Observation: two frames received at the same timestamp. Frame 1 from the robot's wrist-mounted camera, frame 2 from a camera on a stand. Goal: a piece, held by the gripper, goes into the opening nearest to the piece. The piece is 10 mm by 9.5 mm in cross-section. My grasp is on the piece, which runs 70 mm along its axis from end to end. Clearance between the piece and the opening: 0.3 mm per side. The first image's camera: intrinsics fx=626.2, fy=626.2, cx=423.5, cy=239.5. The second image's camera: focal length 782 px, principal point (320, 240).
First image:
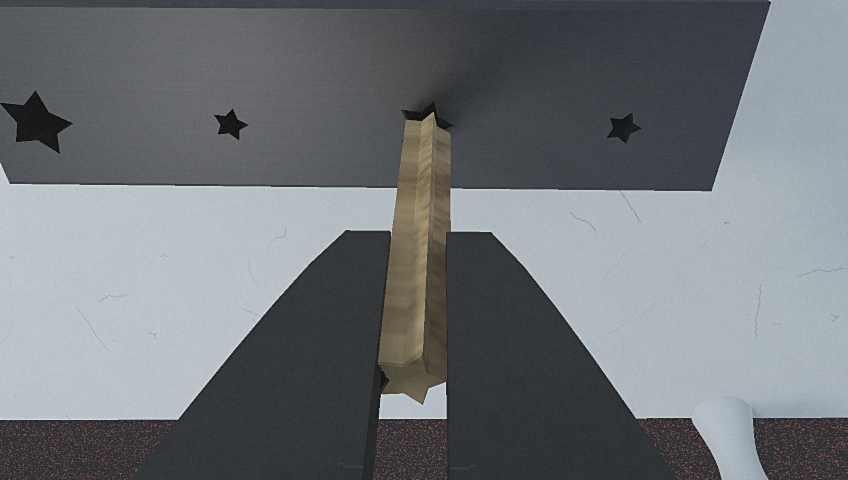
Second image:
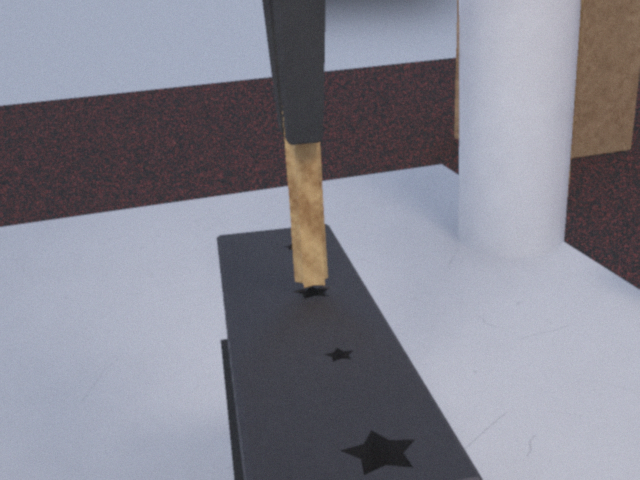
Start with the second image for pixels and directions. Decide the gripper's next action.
It's lined up and straight, so push it straight in.
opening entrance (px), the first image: (425, 126)
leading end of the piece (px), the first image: (425, 132)
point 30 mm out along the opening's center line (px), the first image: (423, 199)
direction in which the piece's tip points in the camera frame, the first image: [0.03, -0.59, 0.81]
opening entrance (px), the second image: (313, 291)
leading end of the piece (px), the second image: (312, 282)
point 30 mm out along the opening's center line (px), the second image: (306, 194)
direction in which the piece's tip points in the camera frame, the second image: [0.06, 0.94, 0.33]
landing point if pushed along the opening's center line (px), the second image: (312, 291)
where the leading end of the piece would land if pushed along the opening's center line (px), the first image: (426, 126)
